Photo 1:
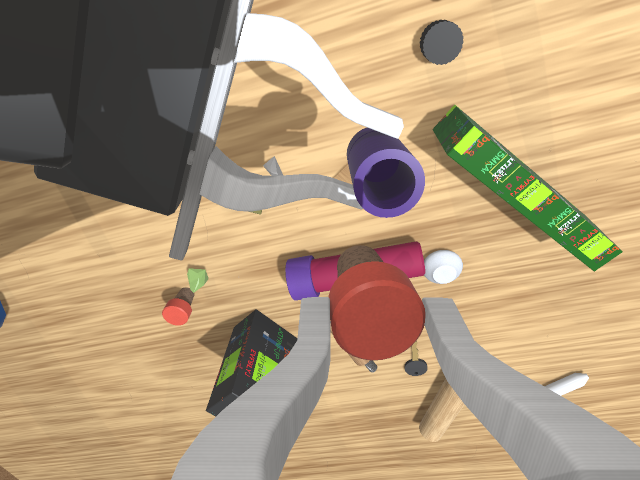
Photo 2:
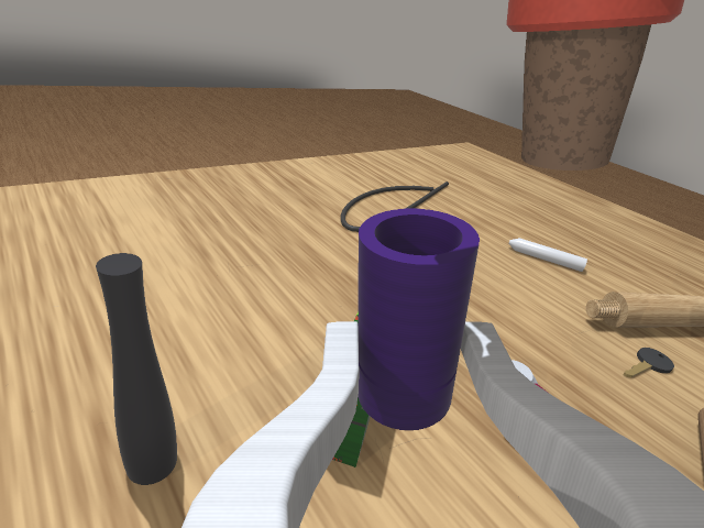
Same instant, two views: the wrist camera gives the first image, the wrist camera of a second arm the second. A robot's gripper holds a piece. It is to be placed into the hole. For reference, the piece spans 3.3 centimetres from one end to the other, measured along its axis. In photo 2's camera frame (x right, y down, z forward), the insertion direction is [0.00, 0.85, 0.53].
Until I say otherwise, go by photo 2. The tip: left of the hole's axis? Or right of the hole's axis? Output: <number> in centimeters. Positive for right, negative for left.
2.42
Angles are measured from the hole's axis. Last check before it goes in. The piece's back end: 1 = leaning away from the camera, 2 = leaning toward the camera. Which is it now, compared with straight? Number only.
1
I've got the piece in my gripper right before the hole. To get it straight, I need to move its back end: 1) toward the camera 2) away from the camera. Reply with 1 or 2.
1
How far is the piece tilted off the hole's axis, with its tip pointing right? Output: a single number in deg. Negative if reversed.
5
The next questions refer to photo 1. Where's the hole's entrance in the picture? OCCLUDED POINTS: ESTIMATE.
(389, 184)
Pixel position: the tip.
(358, 265)
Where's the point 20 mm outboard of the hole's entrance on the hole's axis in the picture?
(399, 204)
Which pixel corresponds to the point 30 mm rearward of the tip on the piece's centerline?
(376, 316)
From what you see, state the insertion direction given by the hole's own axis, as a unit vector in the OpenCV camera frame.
[0.01, -0.42, 0.91]
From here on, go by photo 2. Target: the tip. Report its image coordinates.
(564, 158)
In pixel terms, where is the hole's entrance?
(418, 233)
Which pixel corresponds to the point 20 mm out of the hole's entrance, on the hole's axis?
(427, 134)
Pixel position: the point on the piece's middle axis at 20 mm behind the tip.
(585, 33)
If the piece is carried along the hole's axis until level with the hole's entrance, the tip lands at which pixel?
(543, 237)
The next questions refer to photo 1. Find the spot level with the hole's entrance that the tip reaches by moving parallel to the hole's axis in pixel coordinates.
(355, 243)
